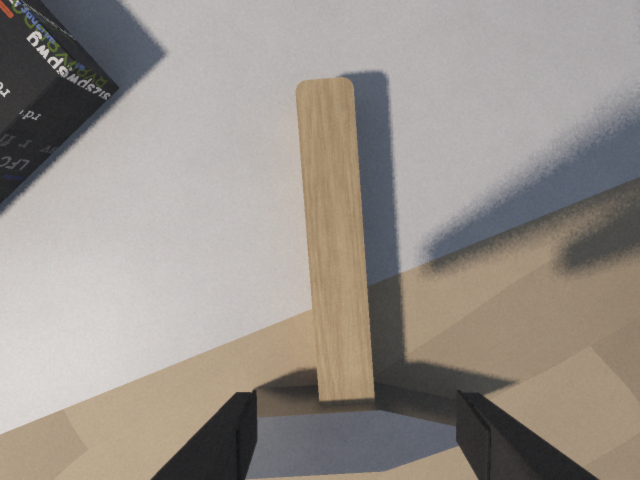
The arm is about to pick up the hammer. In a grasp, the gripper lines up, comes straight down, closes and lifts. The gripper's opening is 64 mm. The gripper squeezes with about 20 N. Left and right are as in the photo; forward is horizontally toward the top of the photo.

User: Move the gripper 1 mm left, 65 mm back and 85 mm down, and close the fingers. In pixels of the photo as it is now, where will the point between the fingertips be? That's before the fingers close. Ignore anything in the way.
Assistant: (342, 444)

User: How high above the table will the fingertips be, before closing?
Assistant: 6 mm

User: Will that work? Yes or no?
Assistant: No

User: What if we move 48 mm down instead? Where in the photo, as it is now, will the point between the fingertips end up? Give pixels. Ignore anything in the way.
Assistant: (347, 357)

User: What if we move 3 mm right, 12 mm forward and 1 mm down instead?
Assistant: (363, 377)
